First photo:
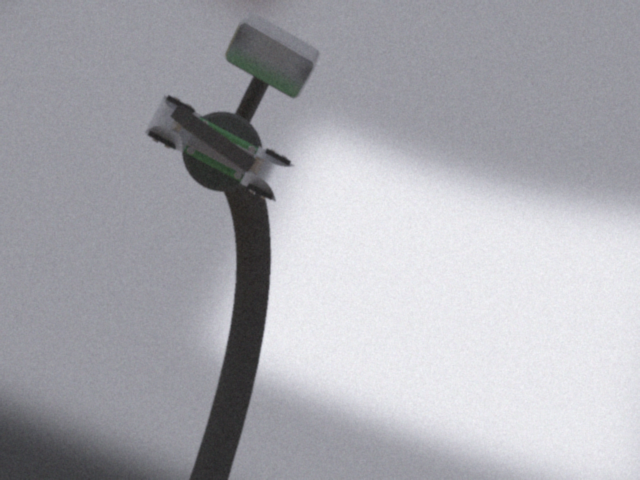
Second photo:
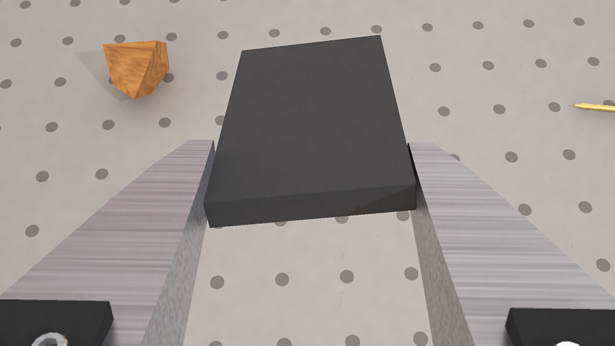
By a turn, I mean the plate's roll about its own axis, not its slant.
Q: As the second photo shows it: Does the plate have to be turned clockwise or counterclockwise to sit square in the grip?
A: Clockwise

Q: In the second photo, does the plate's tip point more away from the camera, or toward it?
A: Away

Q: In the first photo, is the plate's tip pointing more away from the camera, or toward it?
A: Toward
